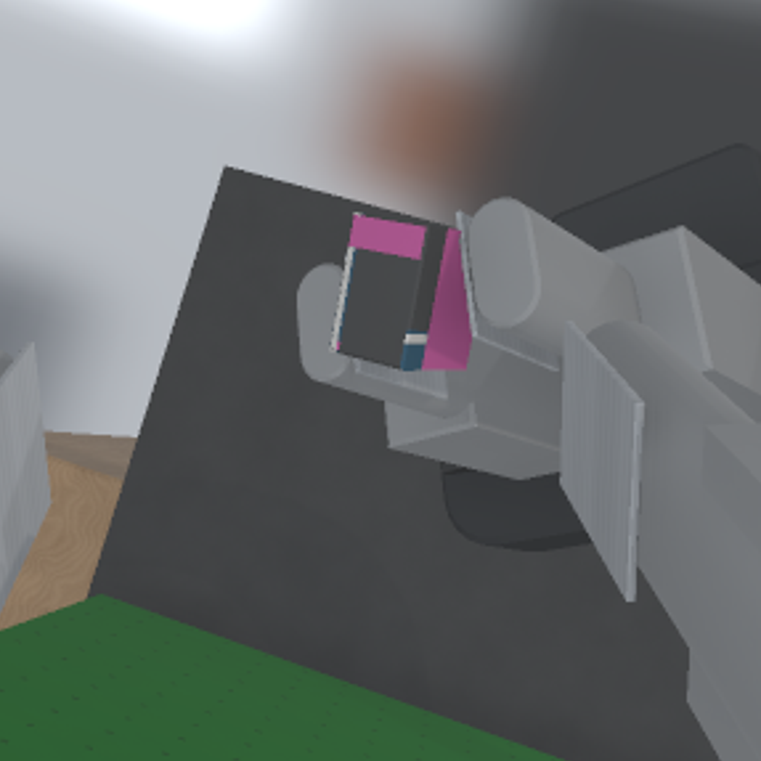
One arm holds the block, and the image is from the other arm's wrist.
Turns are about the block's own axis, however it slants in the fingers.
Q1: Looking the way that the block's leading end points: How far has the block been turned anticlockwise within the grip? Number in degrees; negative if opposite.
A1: 26.8

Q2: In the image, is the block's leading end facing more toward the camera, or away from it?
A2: Toward

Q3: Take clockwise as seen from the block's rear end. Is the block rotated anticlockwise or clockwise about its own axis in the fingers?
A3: Anticlockwise
